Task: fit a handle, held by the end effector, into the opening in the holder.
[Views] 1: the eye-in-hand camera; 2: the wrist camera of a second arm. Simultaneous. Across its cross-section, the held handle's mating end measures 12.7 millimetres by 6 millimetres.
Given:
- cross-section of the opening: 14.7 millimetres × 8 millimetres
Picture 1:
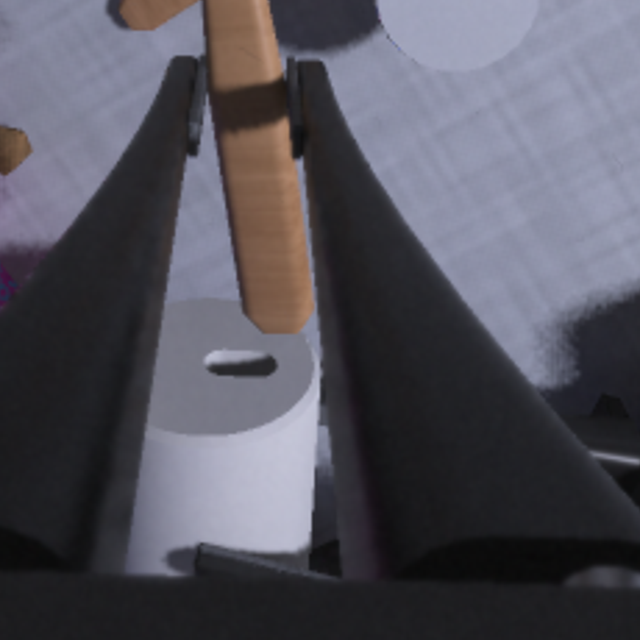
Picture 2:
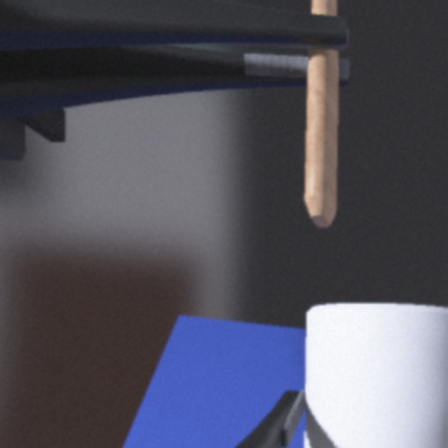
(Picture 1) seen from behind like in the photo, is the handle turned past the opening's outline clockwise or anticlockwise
clockwise
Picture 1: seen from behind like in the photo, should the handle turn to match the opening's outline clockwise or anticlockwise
anticlockwise
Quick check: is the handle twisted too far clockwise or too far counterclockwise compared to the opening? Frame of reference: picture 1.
clockwise
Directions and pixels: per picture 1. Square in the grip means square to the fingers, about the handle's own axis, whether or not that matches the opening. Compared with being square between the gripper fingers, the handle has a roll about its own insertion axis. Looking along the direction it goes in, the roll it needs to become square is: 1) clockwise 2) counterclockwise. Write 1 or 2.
2
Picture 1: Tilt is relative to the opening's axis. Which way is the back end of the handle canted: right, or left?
It's canted left.
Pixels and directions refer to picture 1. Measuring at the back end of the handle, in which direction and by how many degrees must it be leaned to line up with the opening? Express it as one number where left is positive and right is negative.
-9°
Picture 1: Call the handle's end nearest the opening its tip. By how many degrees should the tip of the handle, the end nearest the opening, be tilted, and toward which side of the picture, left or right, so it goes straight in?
9° to the left
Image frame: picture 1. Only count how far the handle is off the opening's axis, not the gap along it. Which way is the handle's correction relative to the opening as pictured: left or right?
Left
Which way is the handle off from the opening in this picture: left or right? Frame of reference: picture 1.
right
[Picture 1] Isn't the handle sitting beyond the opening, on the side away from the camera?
No
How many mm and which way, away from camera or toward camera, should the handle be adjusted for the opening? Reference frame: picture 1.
17.2 mm away from the camera.
